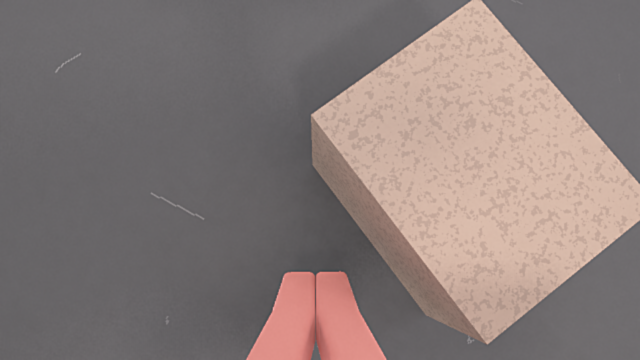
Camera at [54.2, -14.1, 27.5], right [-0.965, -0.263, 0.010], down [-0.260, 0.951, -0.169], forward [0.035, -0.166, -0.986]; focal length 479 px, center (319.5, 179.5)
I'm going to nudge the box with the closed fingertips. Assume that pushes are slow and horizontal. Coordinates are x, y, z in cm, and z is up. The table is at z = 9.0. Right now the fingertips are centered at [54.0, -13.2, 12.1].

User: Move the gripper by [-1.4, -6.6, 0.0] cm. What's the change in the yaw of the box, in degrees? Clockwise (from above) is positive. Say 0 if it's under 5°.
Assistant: 31
